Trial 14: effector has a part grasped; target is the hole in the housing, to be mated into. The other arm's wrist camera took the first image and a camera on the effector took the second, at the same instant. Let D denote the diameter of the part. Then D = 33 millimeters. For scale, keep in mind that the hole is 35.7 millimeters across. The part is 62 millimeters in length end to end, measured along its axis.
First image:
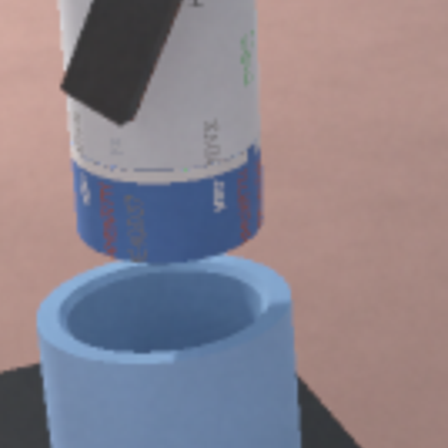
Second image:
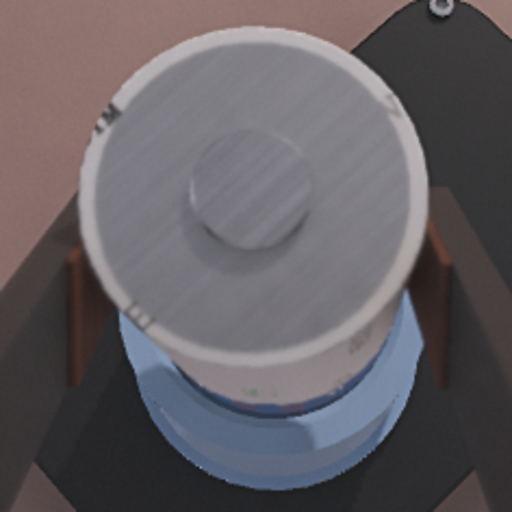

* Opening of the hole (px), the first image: (164, 303)
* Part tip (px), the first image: (170, 223)
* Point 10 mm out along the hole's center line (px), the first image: (159, 253)
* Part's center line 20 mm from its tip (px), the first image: (164, 118)
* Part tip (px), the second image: (276, 291)
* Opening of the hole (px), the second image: (274, 296)
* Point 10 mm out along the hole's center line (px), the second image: (273, 281)
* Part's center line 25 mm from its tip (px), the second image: (269, 258)
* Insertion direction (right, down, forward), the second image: [-0.01, 0.32, 0.95]
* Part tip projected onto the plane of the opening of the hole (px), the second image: (277, 313)
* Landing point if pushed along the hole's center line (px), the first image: (178, 304)
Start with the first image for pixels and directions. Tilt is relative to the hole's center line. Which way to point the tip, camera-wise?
Toward the camera.
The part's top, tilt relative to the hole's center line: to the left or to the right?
Right
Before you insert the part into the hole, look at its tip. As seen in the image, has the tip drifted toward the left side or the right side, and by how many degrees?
The left side, 2 degrees
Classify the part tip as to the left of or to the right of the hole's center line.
Right
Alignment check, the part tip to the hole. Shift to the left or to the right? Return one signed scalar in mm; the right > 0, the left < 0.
-2.5
